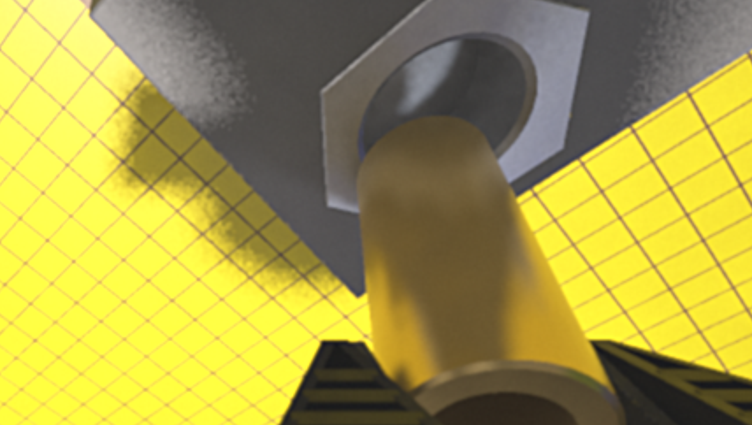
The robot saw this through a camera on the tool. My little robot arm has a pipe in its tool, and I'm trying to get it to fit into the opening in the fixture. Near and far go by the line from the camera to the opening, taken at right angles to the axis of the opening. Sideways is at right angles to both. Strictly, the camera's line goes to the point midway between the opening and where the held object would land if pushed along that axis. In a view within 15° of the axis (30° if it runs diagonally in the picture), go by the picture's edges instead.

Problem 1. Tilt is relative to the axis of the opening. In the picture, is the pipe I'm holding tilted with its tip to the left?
No
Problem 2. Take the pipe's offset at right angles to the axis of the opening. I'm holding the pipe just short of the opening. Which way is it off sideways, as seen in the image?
Left.
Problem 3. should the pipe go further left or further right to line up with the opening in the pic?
further right
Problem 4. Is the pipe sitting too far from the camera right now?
Yes
